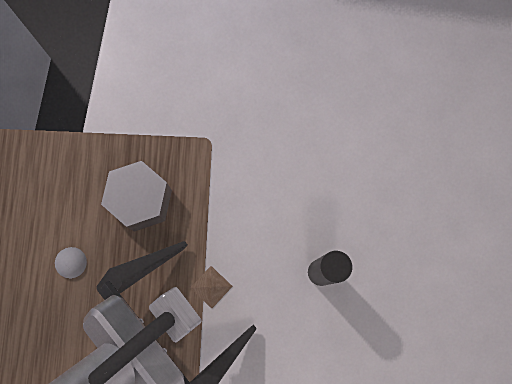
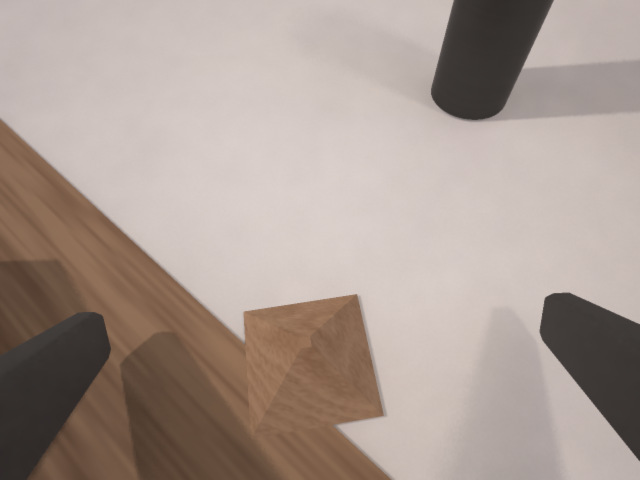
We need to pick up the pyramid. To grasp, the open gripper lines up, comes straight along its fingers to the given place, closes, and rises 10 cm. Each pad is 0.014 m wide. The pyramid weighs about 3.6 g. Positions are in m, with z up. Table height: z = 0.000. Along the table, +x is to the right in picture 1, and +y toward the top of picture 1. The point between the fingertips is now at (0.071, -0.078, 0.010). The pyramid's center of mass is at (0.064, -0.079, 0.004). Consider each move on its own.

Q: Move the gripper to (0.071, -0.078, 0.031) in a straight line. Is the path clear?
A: Yes

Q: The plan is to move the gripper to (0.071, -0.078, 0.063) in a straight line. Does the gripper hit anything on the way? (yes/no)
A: no
